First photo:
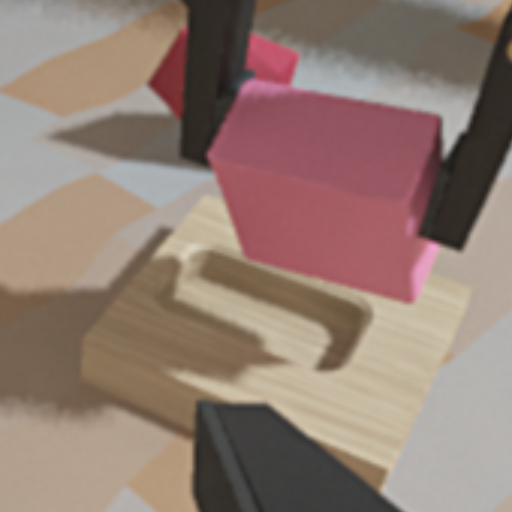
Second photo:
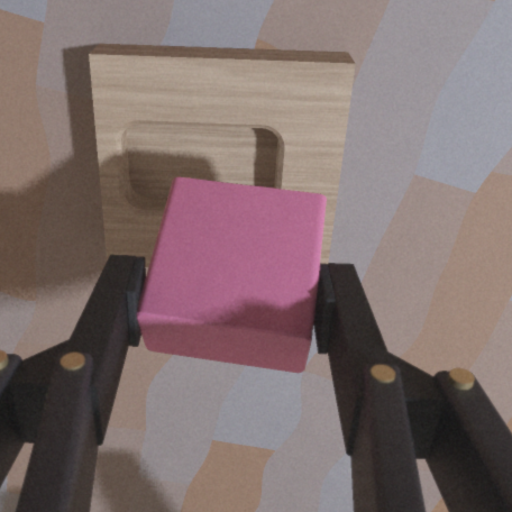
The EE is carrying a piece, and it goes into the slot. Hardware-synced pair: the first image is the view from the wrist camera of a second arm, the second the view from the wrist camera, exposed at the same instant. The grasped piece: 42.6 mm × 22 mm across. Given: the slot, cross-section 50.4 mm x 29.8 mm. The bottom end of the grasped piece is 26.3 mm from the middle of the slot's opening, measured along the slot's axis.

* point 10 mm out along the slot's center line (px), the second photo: (197, 184)
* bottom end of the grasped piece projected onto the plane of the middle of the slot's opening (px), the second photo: (248, 173)
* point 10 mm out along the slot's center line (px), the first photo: (268, 273)
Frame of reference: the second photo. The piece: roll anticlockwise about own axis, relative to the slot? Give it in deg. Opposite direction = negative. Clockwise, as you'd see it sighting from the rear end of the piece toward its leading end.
0
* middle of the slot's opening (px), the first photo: (261, 302)
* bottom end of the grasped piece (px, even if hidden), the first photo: (340, 243)
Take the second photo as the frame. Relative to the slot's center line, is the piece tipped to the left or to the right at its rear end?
left
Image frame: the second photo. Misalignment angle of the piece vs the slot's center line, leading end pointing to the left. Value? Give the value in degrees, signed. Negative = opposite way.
-6
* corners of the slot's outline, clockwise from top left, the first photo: (198, 240), (374, 304), (335, 374), (149, 299)
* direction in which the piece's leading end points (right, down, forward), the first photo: [0.34, 0.45, 0.82]
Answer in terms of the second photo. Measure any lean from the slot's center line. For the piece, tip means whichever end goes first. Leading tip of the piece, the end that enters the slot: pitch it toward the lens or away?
Away
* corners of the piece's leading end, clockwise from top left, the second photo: (174, 176), (325, 194), (316, 238), (180, 221)
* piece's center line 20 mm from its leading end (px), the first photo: (332, 198)
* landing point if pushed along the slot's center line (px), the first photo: (319, 323)
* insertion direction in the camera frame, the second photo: [0.03, -0.53, 0.85]
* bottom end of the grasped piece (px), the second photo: (248, 208)
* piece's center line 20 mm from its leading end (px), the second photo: (237, 267)
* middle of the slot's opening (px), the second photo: (199, 172)
